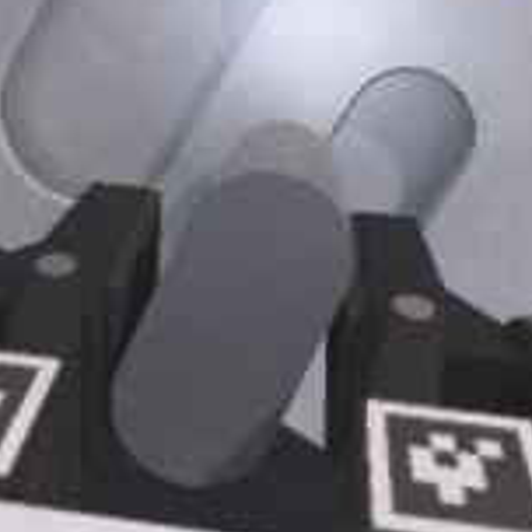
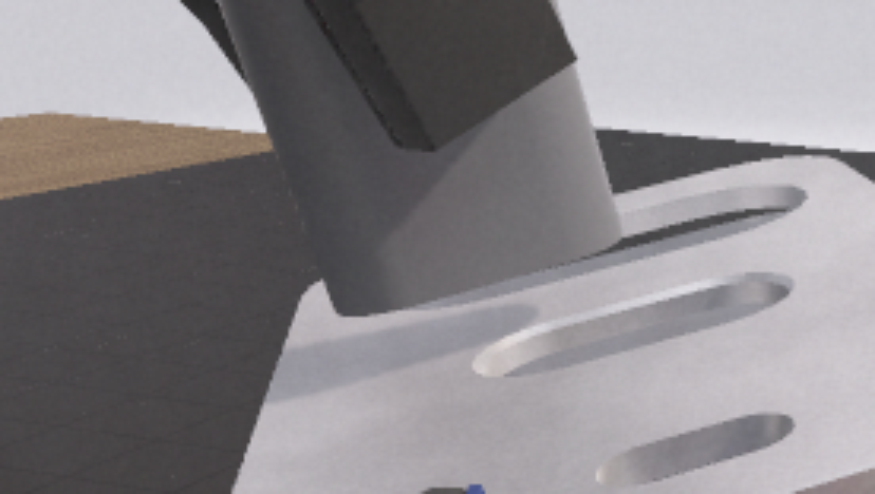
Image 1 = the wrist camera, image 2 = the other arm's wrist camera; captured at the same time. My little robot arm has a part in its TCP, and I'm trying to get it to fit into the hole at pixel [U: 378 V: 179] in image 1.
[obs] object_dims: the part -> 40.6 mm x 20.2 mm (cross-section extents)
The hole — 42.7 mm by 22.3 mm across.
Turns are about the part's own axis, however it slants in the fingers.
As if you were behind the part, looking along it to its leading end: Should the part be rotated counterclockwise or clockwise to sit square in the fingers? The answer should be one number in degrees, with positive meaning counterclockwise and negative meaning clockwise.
20

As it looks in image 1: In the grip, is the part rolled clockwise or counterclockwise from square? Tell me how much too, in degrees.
clockwise, 20°

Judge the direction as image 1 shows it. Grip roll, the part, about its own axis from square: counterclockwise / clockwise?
clockwise

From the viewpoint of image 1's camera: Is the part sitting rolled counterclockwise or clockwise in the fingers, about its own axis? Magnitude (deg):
clockwise, 20°

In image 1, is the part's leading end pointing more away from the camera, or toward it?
away
